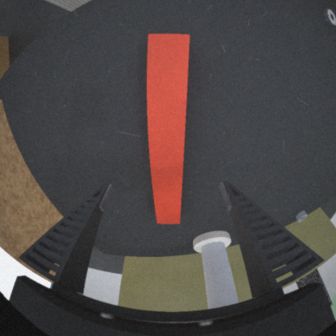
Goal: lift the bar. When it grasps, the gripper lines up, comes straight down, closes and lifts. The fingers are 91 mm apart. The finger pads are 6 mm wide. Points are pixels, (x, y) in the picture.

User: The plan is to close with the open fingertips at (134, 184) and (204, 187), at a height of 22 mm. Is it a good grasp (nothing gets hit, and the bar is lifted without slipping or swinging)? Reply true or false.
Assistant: true
